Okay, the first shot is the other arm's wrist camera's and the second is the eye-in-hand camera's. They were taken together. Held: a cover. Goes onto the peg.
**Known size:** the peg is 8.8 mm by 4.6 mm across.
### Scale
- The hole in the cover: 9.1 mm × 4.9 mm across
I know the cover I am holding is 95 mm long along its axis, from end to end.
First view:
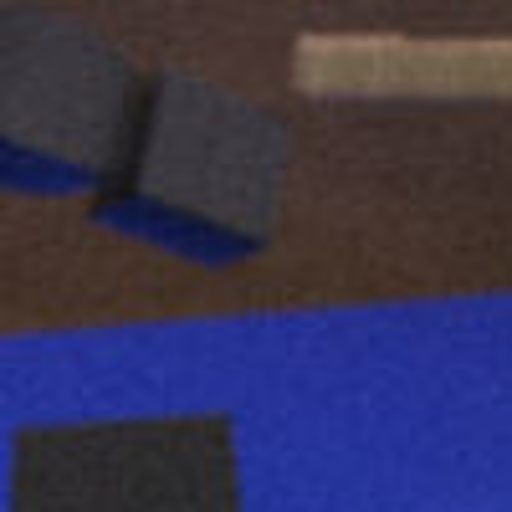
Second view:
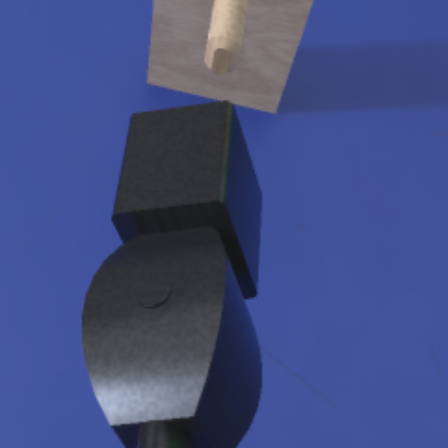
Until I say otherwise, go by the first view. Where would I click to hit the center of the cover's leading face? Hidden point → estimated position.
[255, 195]

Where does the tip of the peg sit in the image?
[297, 67]

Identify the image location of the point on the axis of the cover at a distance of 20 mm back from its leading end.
[135, 146]

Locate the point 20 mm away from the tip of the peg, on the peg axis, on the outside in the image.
[165, 65]

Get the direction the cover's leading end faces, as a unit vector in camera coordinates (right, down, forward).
[0.85, 0.34, 0.40]

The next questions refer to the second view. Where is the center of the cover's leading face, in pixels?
[199, 157]

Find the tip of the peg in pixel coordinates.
[220, 62]

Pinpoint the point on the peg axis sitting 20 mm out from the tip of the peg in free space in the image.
[199, 190]

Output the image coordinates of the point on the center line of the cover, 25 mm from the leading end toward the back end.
[185, 275]

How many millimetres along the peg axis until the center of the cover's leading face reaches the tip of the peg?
5.3 mm

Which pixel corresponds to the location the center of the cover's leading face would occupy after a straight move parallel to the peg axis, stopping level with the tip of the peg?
[204, 128]

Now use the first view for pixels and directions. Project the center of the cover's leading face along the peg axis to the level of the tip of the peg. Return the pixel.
[289, 195]

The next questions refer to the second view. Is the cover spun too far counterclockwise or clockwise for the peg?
Counterclockwise

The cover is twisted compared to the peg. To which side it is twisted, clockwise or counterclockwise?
Counterclockwise

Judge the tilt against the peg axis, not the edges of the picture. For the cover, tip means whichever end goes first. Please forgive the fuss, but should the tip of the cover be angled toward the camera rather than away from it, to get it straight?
Yes

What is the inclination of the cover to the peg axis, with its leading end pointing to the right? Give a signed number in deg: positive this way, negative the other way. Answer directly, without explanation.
-2

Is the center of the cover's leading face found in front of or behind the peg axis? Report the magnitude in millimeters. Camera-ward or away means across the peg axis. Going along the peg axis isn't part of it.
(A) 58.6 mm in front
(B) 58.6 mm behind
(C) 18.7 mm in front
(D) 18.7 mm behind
D

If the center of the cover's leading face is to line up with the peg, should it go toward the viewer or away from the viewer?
Toward

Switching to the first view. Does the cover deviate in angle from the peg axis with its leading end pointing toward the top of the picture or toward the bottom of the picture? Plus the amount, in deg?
21 degrees down

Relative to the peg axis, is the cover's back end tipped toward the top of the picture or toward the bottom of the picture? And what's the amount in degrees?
21 degrees up
